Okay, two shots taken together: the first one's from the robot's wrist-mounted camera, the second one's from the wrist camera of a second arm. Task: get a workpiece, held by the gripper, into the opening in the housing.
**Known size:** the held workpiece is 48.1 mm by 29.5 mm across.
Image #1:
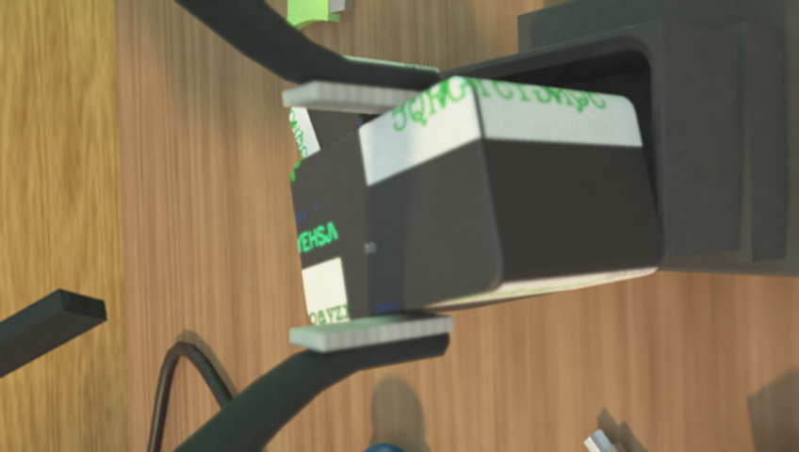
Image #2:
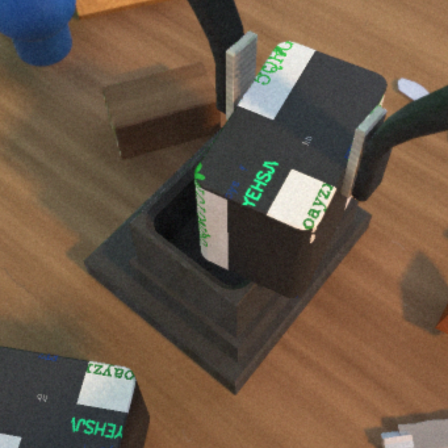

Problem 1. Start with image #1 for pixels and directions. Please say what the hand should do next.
Turn the workpiece 12.0° clockwise, as seen from its rear end. Shift the workpiece 11 mm up in the image and 3 mm away from the camera. Then push it straight in.

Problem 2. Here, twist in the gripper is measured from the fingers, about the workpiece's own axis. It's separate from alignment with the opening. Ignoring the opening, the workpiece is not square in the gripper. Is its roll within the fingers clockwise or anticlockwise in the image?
Anticlockwise

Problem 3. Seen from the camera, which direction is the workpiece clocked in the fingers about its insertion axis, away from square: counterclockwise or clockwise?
counterclockwise

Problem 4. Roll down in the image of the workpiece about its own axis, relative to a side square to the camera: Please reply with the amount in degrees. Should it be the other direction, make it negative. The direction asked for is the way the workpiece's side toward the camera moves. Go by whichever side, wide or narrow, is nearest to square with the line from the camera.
-11.8
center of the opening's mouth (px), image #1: [529, 151]
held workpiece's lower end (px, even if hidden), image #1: [538, 212]
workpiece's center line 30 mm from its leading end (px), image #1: [409, 216]
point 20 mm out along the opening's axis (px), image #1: [448, 148]
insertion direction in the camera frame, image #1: [0.78, -0.03, 0.62]
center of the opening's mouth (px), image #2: [248, 191]
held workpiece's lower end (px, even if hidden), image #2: [286, 206]
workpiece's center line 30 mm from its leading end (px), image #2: [293, 141]
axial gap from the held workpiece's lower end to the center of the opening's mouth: 1 mm
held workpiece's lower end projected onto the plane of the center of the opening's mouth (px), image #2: [286, 207]
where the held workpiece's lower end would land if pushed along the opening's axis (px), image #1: [541, 212]

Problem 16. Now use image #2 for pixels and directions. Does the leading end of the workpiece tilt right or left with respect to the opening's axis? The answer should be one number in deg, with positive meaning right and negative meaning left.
0.0
